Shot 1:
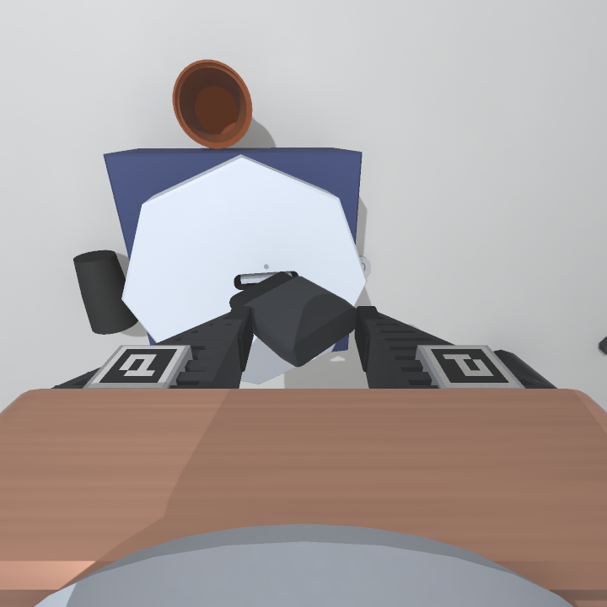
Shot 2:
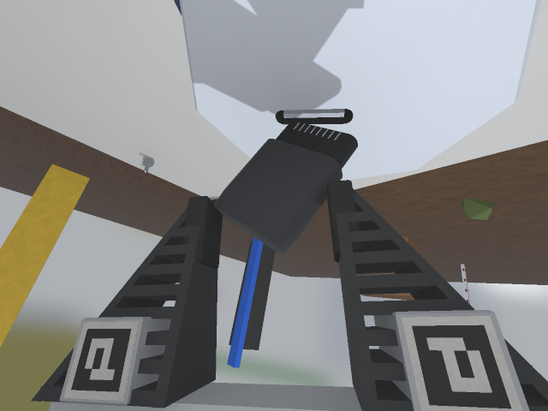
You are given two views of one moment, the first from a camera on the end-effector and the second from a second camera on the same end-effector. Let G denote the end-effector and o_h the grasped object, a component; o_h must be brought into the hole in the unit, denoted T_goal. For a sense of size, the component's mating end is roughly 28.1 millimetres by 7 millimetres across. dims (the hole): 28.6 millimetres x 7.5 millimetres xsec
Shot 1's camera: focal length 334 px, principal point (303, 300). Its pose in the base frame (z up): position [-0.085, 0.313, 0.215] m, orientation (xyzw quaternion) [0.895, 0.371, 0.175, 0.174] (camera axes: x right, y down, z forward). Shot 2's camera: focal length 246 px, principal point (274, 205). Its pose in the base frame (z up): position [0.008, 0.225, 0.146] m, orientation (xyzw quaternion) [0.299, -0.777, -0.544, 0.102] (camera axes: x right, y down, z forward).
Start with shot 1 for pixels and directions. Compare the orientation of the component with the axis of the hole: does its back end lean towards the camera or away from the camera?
away
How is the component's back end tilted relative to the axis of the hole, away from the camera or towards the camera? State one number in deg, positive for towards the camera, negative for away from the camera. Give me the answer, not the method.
-5
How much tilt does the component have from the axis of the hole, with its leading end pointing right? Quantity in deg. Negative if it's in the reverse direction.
-27
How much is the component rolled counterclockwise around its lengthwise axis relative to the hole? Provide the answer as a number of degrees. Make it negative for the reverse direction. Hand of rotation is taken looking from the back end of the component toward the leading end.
11
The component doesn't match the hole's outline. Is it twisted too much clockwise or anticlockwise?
anticlockwise
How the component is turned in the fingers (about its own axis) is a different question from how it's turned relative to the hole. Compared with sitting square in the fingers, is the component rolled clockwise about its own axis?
no
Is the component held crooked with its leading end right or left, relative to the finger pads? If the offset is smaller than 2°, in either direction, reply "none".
left
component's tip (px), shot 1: (259, 289)
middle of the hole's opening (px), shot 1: (266, 280)
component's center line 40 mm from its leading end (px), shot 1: (321, 332)
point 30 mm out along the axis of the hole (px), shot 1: (274, 312)
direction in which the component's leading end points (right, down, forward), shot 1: [-0.61, -0.38, 0.69]
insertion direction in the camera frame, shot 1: [-0.18, -0.44, 0.88]
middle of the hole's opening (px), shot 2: (312, 117)
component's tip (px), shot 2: (321, 134)
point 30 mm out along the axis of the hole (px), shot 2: (303, 187)
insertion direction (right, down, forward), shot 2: [0.17, -0.91, 0.39]
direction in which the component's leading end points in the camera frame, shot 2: [0.60, -0.76, 0.25]
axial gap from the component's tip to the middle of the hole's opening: 8.3 mm
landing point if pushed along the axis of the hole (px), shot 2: (323, 116)
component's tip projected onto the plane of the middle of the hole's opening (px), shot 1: (257, 282)
